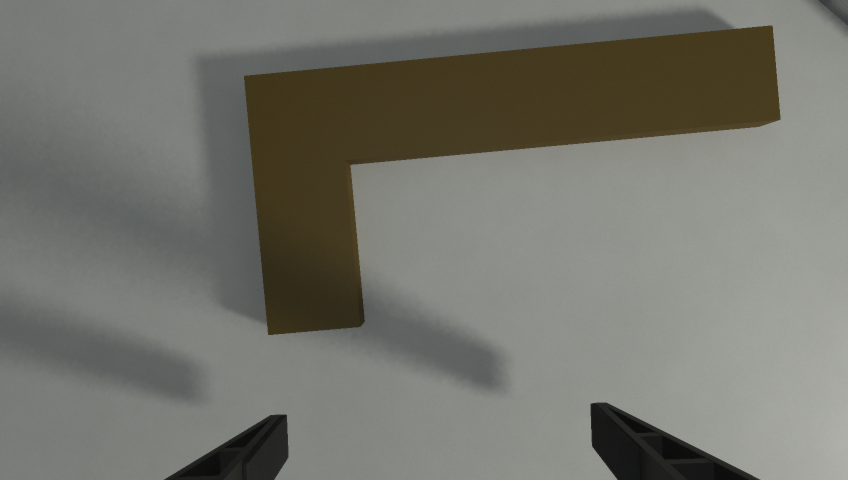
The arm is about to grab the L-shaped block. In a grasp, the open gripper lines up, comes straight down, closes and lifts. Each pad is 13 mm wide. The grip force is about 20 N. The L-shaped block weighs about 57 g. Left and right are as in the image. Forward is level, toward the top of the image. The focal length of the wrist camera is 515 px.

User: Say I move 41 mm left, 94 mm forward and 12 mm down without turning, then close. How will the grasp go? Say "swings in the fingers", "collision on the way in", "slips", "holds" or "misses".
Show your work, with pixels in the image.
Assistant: Open fingertips: (170, 127) and (450, 114)
Their height above the table: 5 mm
Way in: a finger hits the L-shaped block at (454, 90).
Answer: collision on the way in
